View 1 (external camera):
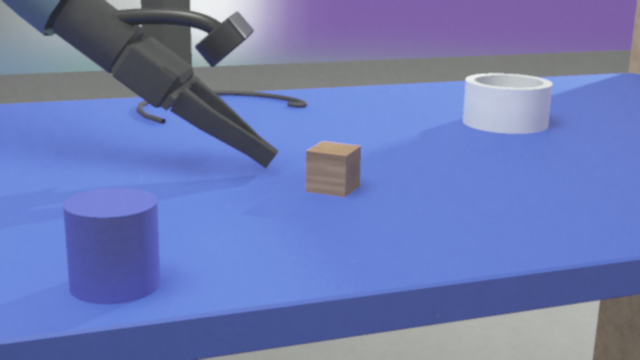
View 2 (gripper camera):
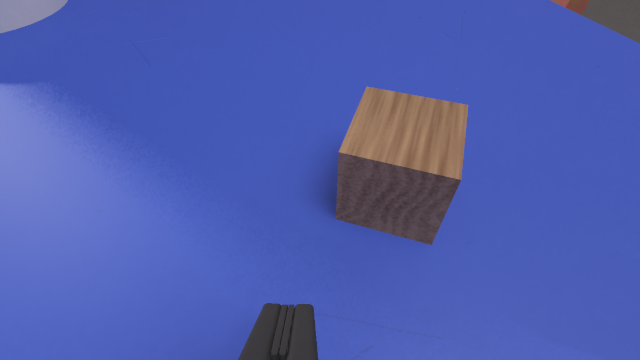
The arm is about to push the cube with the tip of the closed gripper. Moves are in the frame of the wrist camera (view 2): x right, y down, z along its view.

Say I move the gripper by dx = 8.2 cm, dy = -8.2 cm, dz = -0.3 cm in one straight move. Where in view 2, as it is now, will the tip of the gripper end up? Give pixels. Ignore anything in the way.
(607, 19)

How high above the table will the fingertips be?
6.8 cm

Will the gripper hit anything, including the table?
No.
